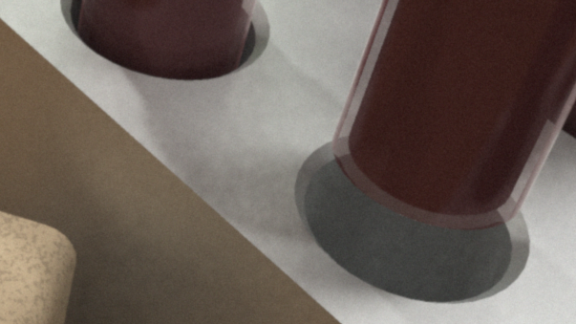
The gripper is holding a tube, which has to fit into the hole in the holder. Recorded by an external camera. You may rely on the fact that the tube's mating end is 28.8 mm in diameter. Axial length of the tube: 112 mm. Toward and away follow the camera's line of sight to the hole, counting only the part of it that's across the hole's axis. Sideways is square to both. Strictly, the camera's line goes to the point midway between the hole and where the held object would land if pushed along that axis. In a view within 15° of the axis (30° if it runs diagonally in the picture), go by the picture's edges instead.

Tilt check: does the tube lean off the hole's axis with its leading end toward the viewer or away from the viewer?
toward
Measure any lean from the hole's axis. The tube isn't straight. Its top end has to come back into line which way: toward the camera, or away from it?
toward
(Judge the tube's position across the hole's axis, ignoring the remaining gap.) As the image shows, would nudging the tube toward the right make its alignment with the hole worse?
No
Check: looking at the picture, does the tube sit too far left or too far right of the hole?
Too far left
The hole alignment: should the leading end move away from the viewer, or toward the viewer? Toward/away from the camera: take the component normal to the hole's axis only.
away
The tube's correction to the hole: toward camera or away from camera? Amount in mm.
Away from camera, 0.8 mm.
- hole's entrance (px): (412, 213)
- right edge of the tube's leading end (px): (510, 205)
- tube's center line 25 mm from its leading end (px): (489, 22)
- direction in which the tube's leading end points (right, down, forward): [-0.18, 0.74, 0.64]
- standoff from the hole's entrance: 8.8 mm
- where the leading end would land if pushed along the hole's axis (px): (406, 214)
